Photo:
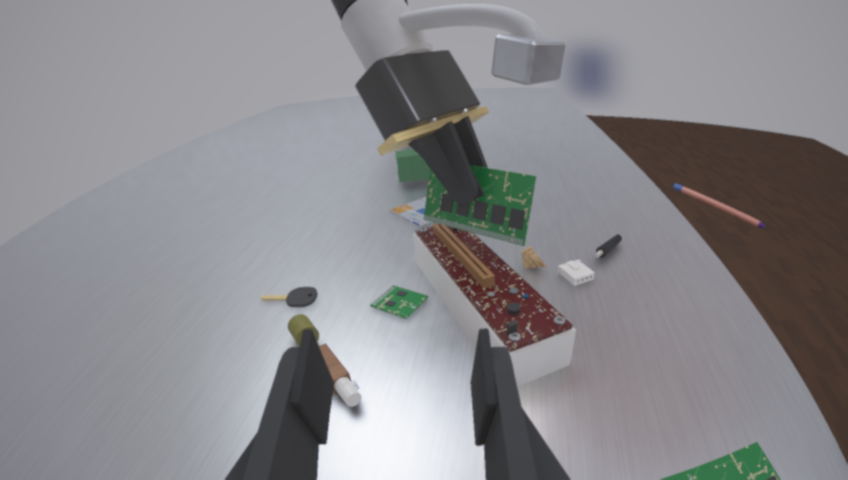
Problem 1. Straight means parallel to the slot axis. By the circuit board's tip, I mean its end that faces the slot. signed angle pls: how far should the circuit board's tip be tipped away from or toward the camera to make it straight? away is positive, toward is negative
+16°
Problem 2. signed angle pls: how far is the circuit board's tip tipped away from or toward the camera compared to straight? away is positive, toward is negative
-16°
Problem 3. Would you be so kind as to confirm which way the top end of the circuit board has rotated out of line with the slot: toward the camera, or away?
Away
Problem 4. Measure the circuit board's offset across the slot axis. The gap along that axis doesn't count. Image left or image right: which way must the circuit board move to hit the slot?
Image left
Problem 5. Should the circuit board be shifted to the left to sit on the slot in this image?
Yes
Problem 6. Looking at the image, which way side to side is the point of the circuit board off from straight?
Left
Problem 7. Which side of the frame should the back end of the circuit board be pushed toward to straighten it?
Left
